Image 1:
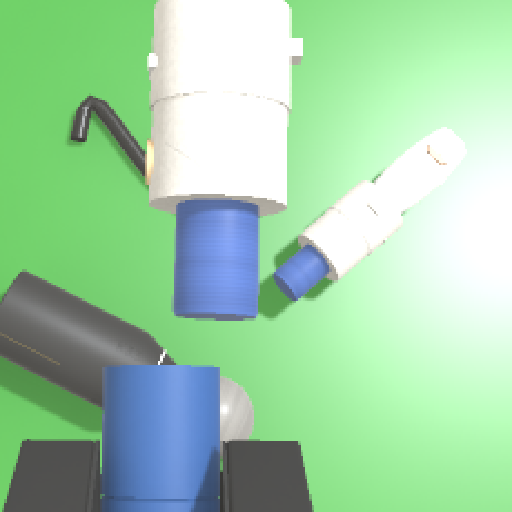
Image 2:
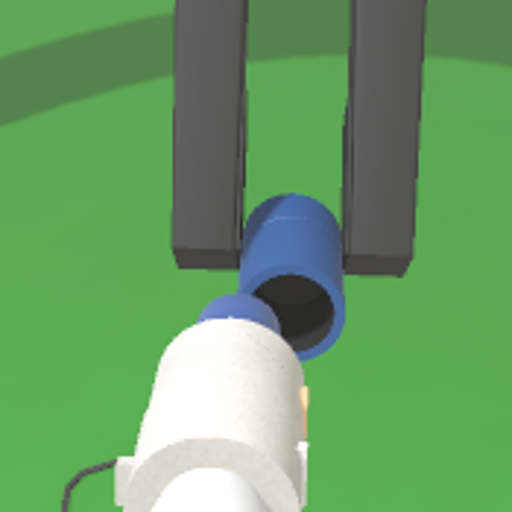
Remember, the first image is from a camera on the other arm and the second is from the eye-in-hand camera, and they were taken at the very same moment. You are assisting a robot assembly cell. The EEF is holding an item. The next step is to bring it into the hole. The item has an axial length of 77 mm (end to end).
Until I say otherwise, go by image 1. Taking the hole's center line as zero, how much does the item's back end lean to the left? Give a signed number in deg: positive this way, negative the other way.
-2
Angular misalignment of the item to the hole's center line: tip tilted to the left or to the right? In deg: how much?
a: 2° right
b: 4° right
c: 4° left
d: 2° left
d
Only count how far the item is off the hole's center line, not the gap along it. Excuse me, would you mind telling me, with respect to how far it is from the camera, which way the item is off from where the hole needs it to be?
Too near the camera
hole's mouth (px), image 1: (161, 367)
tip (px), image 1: (215, 316)
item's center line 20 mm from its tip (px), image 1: (218, 169)
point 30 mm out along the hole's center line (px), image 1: (163, 146)
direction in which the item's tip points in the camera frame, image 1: [-0.03, 0.96, -0.29]
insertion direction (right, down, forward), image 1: [0.00, 0.96, -0.30]
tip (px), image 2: (238, 329)
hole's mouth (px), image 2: (290, 313)
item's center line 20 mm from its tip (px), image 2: (227, 405)
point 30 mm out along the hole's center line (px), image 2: (288, 428)
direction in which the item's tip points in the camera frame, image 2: [0.07, -0.31, 0.95]
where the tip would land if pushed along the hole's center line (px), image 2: (240, 307)
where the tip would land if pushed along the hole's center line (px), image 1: (215, 367)
